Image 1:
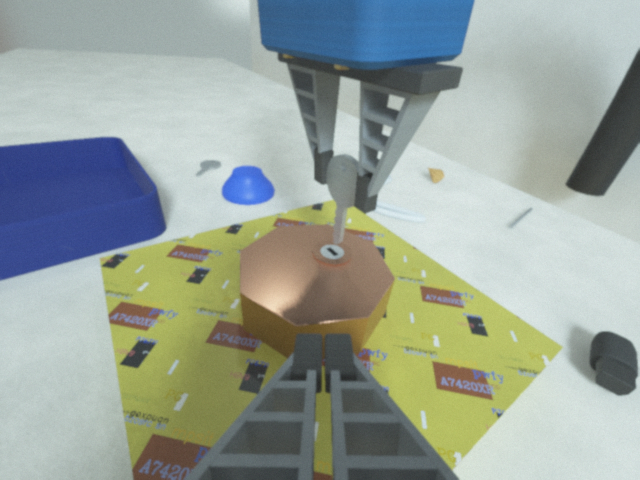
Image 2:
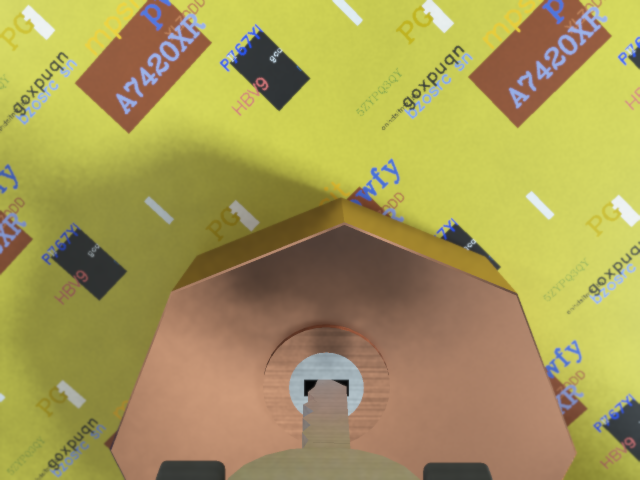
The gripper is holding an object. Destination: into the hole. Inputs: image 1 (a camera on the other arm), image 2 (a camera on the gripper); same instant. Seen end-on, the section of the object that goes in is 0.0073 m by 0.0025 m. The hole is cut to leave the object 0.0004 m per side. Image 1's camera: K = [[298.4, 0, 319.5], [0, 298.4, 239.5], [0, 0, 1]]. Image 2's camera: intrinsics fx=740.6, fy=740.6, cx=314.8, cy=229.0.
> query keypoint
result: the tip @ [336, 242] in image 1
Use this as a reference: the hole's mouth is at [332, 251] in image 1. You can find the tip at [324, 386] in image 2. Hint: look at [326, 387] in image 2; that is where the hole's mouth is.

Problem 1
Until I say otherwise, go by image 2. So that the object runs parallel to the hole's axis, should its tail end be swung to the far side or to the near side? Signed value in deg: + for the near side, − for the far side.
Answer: 0

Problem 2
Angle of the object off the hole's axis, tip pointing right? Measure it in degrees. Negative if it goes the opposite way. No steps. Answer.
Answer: 0

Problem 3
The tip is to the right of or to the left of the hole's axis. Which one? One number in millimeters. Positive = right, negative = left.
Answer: -0.4
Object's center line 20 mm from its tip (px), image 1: [340, 211]
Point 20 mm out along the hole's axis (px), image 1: [336, 221]
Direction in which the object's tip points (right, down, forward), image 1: [-0.08, 0.82, 0.57]
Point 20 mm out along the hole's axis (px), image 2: [326, 442]
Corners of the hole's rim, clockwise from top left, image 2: [303, 379], [349, 379], [348, 396], [303, 396]
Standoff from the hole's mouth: 5.0 mm
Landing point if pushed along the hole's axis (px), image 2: [324, 374]
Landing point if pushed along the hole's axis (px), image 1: [335, 250]

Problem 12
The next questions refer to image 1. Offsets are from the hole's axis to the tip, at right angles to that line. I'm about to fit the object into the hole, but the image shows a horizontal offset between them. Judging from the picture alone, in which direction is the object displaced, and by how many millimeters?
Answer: Right, 1.6 mm.
